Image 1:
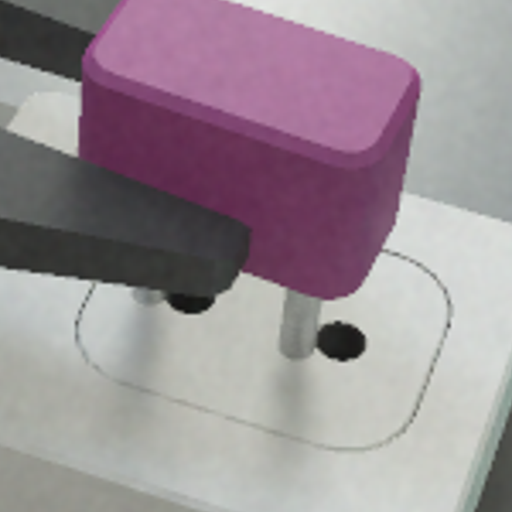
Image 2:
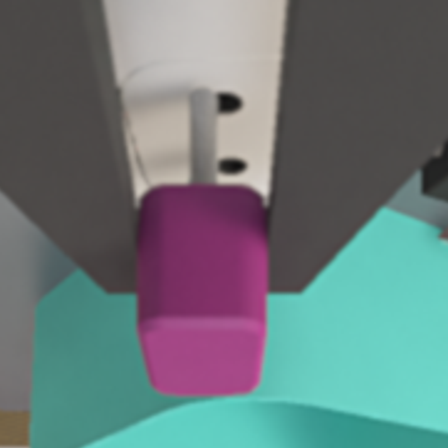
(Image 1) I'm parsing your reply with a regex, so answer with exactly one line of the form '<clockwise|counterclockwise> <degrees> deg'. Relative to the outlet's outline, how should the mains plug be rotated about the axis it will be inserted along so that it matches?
counterclockwise 4.0 deg

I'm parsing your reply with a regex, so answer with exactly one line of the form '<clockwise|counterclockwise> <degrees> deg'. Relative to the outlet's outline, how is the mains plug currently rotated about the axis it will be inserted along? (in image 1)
clockwise 4.0 deg

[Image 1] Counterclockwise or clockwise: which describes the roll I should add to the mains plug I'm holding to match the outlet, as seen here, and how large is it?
Counterclockwise, 4.0°.

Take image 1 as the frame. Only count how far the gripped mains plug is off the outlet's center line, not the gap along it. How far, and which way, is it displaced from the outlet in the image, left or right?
5.0 mm left

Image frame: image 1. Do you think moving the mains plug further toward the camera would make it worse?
Yes

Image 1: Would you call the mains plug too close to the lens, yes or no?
Yes
